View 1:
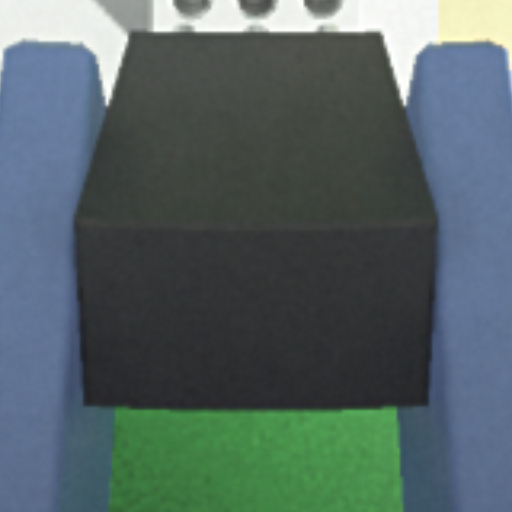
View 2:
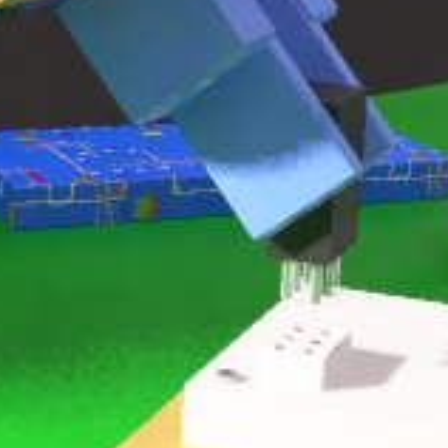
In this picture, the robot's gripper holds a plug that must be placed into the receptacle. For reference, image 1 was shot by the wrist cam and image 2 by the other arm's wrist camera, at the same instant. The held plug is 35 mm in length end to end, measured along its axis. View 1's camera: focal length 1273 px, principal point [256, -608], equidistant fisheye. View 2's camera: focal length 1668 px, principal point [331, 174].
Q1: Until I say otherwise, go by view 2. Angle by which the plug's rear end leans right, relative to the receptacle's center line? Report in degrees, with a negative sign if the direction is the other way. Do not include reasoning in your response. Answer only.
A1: 0
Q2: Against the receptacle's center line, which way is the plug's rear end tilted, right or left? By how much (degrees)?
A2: 0°
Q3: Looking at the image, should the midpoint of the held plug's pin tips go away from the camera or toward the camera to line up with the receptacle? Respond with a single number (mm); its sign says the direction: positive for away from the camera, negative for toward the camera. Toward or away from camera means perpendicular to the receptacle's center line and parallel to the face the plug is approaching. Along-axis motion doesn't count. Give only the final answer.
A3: 0.0
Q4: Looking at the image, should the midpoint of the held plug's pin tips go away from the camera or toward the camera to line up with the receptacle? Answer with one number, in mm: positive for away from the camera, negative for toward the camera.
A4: 0.0
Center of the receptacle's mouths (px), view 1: [255, 29]
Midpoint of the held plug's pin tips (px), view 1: [256, 68]
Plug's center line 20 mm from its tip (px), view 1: [256, 187]
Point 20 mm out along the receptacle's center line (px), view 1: [255, 128]
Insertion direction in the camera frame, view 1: [0.00, 0.17, 0.99]
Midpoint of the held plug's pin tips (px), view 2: [310, 291]
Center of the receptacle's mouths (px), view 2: [307, 339]
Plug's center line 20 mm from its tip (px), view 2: [316, 179]
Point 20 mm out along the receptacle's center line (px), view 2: [313, 229]
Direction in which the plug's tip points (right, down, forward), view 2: [-0.06, 0.97, 0.24]
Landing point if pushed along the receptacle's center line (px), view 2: [307, 339]
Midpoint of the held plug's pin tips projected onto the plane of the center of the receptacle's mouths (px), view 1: [256, 30]
